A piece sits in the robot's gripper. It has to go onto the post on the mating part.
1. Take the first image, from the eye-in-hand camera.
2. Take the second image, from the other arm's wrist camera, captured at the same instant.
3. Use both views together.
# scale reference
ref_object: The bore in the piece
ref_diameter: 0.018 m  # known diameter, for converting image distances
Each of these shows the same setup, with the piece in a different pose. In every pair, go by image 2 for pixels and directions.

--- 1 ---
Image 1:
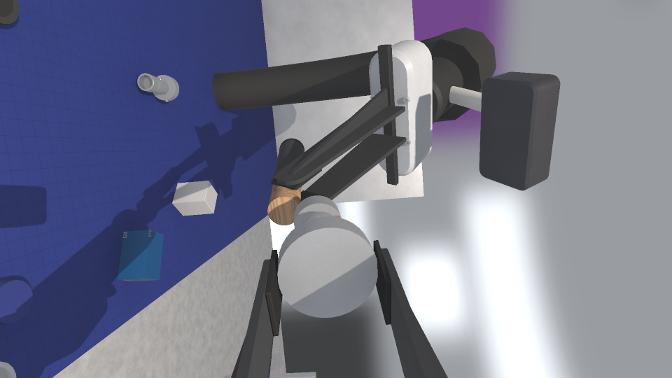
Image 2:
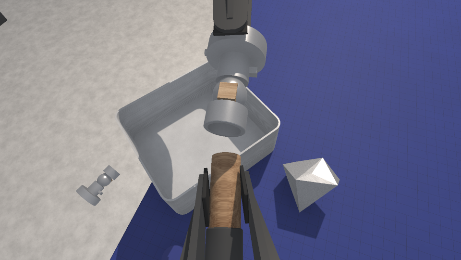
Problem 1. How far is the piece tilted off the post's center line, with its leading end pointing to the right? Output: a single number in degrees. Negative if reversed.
-7
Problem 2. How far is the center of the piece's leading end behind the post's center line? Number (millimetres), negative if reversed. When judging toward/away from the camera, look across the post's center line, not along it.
-16.8
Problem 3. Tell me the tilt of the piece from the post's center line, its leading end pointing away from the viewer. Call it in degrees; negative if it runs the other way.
5
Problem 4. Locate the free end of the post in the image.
(226, 157)
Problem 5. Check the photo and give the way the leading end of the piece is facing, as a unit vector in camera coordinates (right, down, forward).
[-0.14, 0.93, -0.35]

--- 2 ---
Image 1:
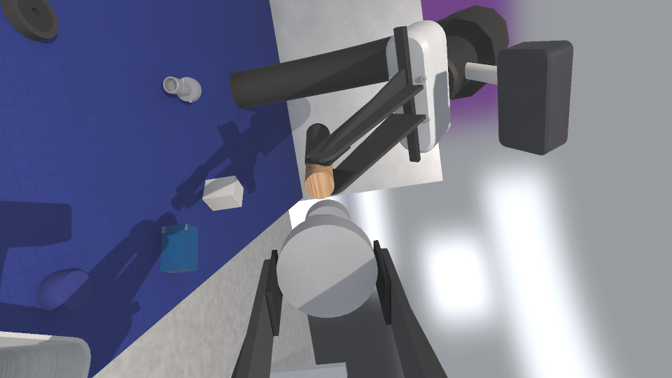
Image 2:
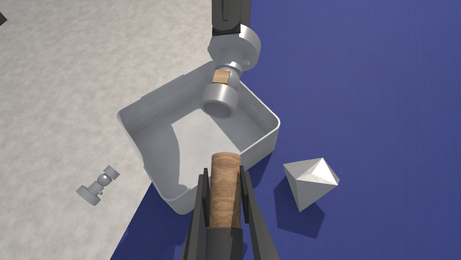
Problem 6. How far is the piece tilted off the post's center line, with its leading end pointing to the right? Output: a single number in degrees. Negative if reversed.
-12
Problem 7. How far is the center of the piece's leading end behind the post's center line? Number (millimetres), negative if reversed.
-2.1
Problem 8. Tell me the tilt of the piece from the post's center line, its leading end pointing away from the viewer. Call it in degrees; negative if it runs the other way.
1
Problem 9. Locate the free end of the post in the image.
(226, 157)
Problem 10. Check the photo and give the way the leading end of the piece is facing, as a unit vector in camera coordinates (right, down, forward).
[-0.22, 0.88, -0.41]

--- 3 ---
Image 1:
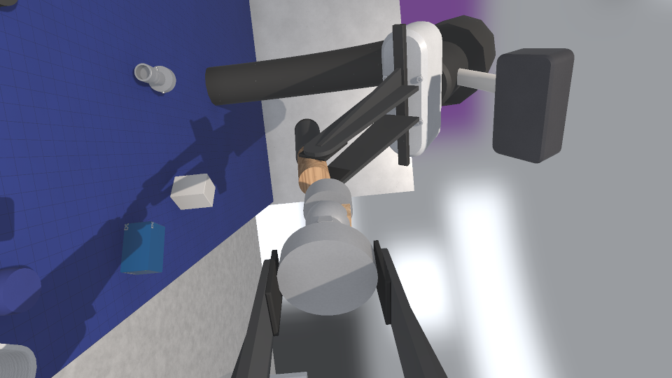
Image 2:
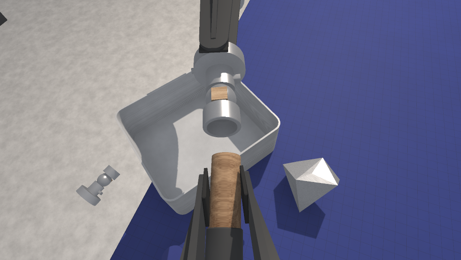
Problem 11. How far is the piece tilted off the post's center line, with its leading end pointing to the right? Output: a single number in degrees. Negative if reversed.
4
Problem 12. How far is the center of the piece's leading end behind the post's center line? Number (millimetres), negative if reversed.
-5.0
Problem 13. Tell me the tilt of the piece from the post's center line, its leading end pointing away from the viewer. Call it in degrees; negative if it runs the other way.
-6
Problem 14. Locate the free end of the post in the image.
(226, 157)
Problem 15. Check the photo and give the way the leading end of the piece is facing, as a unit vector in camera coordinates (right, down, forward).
[0.06, 0.85, -0.53]

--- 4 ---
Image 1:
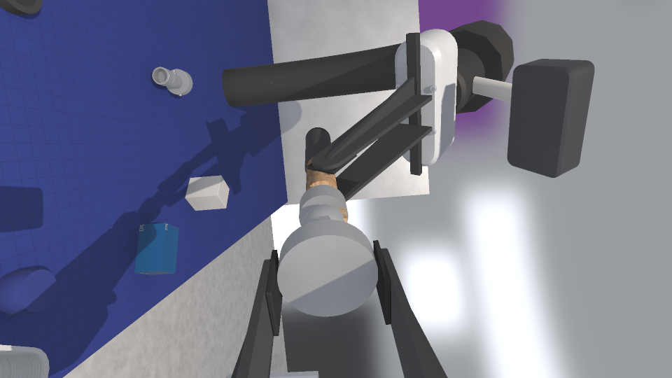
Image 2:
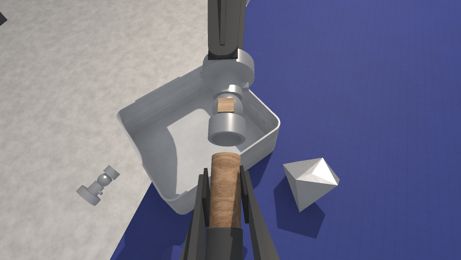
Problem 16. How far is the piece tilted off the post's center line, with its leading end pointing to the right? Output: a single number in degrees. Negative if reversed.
0
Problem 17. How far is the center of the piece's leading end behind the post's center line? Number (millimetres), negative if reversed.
0.0
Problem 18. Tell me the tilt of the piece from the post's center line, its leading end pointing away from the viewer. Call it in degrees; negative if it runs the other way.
0
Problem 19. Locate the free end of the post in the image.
(226, 157)
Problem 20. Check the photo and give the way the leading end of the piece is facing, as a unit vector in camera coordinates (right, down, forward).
[-0.02, 0.90, -0.43]
